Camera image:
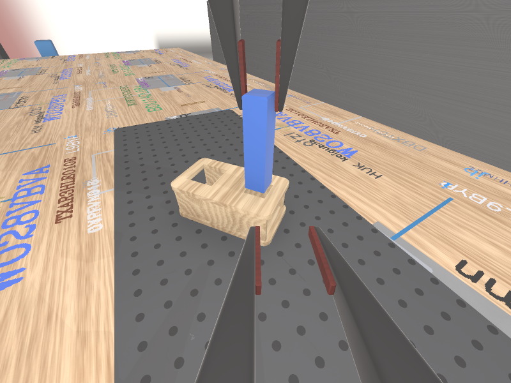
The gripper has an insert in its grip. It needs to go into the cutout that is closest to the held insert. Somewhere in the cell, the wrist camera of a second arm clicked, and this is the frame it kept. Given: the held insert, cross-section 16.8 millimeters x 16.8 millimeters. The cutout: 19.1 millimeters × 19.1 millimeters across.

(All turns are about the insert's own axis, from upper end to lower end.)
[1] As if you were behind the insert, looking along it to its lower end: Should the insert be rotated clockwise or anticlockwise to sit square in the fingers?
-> Anticlockwise
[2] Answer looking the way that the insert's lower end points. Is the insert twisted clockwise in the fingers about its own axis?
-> Yes
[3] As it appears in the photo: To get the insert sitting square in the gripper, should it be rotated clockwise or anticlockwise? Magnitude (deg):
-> 13° anticlockwise
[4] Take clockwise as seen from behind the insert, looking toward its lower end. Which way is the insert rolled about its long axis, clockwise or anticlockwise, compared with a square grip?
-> Clockwise
